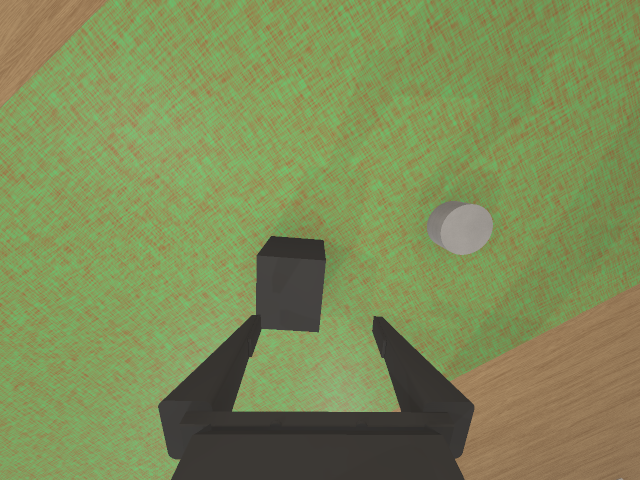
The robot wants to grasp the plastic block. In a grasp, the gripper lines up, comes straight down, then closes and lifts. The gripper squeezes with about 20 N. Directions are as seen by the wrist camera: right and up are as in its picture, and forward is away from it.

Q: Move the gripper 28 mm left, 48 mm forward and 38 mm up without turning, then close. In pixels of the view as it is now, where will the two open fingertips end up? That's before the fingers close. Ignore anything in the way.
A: (245, 264) and (332, 266)

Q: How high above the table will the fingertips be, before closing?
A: 20 mm

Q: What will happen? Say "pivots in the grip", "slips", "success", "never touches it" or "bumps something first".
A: success
